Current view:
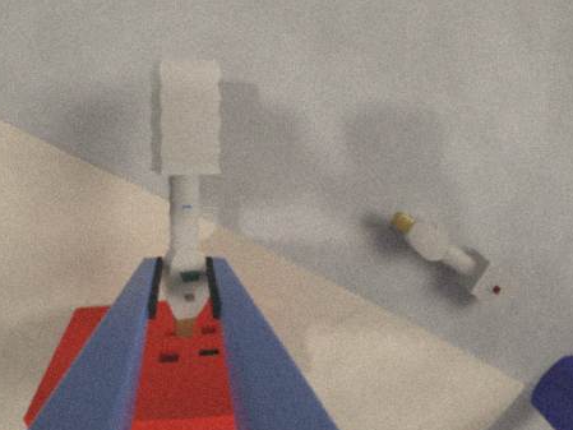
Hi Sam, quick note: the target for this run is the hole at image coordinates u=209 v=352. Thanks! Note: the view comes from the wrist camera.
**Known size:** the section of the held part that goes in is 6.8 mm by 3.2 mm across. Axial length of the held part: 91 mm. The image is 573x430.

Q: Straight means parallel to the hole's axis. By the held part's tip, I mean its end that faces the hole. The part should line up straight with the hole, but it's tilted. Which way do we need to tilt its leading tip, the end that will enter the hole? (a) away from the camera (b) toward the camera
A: a
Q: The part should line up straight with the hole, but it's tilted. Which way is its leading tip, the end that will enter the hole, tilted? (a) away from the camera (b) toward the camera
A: b
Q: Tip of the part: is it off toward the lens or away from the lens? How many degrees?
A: Toward the lens, 5.2°
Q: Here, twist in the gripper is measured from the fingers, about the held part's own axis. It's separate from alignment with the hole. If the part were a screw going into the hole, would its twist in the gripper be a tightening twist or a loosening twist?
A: It would be a loosening twist of 14.5 degrees.
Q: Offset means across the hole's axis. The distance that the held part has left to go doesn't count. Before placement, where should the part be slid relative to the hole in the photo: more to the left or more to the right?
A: It should be slid more to the right.
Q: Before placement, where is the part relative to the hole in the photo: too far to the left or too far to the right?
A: It's too far to the left.
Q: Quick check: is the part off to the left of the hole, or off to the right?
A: It's off to the left.
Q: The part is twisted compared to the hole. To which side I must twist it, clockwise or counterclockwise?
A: Clockwise
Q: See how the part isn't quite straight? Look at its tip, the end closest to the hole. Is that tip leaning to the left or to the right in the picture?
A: Left
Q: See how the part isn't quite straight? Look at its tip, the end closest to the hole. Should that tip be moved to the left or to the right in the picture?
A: Right
